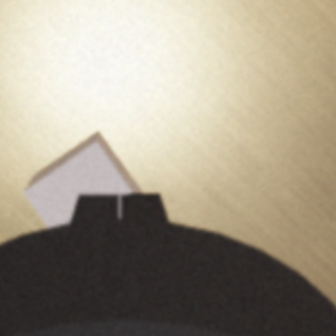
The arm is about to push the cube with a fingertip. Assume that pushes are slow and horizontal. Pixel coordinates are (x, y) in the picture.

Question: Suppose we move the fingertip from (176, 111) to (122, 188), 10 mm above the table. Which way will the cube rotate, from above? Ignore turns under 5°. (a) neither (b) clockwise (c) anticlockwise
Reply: b
